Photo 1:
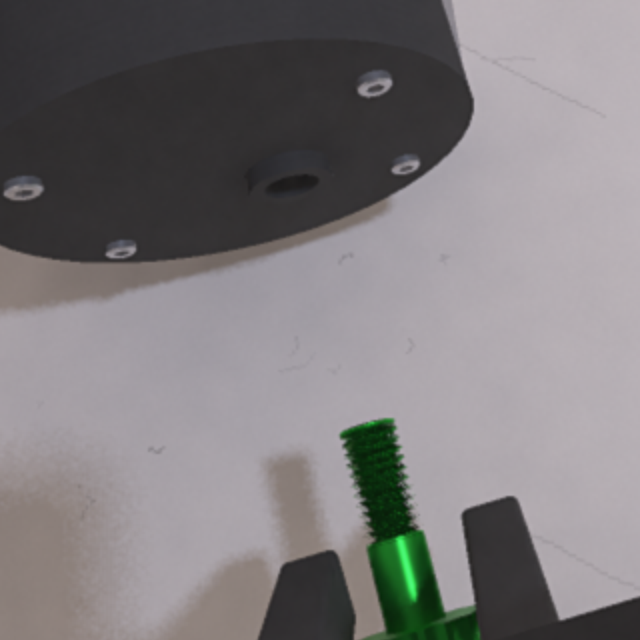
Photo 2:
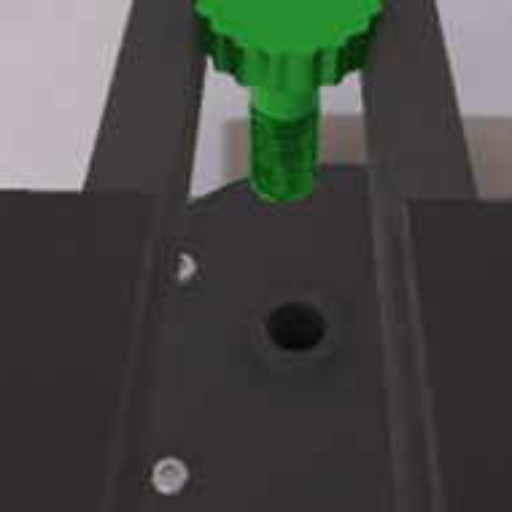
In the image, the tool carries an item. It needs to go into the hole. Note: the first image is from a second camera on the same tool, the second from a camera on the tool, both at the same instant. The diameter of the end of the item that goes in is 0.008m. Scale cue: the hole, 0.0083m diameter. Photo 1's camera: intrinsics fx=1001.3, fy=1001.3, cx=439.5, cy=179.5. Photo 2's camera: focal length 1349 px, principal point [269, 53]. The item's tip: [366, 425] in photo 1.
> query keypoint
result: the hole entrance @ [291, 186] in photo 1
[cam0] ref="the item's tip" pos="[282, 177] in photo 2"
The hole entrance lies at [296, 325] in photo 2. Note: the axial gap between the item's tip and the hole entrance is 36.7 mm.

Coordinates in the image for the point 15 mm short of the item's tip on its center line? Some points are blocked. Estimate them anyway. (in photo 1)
[395, 541]
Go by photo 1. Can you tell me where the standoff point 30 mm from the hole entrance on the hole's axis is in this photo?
[340, 384]
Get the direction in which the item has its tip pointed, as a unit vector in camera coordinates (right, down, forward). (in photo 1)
[-0.27, -0.91, 0.32]
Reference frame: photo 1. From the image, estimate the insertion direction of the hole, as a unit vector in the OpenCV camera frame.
[-0.27, -0.91, 0.32]
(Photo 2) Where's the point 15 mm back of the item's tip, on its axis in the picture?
[285, 91]
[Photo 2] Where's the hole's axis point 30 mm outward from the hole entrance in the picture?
[302, 192]
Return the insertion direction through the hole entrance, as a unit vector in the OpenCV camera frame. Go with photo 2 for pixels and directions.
[-0.01, 0.69, 0.73]
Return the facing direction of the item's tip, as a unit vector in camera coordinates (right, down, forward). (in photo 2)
[-0.01, 0.69, 0.73]
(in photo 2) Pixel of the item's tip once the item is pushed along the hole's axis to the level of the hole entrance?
[277, 344]
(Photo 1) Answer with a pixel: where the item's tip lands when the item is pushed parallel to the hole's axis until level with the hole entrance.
[304, 175]
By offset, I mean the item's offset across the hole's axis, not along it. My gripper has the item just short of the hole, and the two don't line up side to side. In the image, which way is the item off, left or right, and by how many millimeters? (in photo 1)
Right, 2 mm
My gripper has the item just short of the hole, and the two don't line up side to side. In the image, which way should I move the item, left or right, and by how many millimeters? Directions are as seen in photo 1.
Left, 2 mm
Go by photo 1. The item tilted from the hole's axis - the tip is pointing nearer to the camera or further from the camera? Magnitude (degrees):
0.0°
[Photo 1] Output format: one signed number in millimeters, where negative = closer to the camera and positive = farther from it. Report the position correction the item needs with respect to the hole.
3
